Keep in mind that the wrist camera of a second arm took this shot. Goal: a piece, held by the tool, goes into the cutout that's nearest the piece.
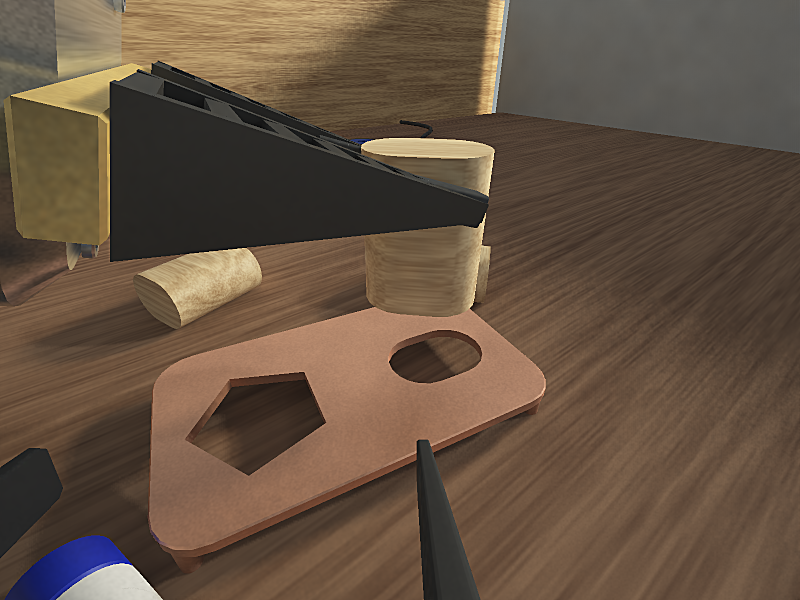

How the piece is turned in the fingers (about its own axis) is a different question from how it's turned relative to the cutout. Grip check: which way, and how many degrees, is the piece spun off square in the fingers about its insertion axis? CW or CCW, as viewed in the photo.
CW 31.9°
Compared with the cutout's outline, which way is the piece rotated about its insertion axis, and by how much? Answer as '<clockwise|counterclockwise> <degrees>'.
clockwise 33.6
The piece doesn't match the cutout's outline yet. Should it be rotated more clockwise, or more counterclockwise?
It should be rotated more counterclockwise.
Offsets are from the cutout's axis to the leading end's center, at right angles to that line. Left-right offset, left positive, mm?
5.9 mm
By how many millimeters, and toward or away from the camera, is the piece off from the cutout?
4.6 mm toward the camera.
